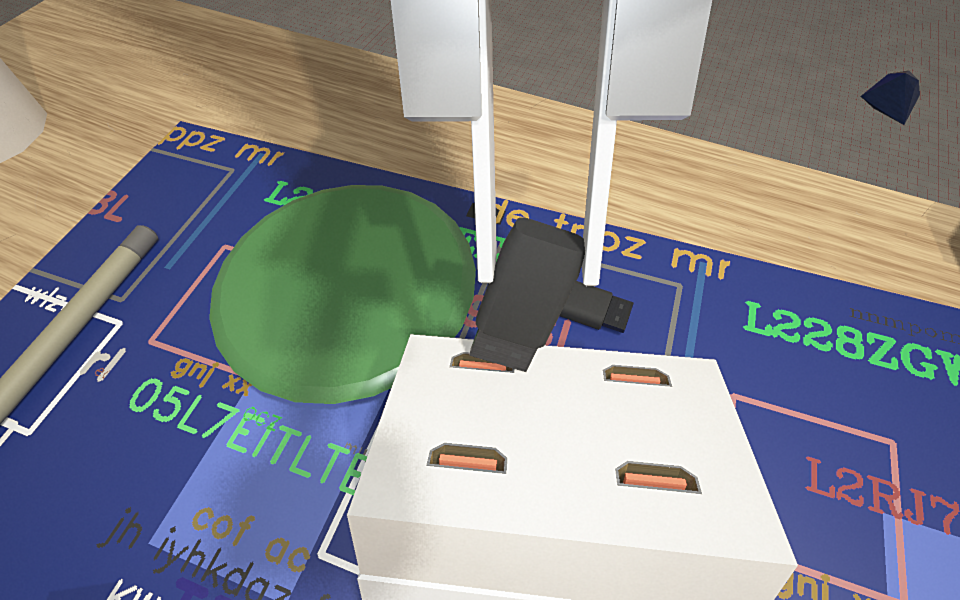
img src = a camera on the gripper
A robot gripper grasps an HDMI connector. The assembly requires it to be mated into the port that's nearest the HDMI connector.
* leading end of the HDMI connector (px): (498, 358)
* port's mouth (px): (482, 361)
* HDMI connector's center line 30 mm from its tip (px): (542, 254)
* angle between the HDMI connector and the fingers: 18°
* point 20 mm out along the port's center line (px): (484, 292)
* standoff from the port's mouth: 2 mm
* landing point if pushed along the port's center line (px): (498, 364)
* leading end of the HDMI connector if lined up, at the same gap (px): (483, 355)
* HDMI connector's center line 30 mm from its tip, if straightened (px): (503, 247)
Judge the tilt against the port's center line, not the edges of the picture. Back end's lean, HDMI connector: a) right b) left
a
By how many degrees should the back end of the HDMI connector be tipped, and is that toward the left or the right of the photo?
15°, toward the left.
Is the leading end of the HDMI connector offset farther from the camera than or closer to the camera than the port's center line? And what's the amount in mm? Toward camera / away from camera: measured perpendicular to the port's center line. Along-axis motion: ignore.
closer, 1 mm
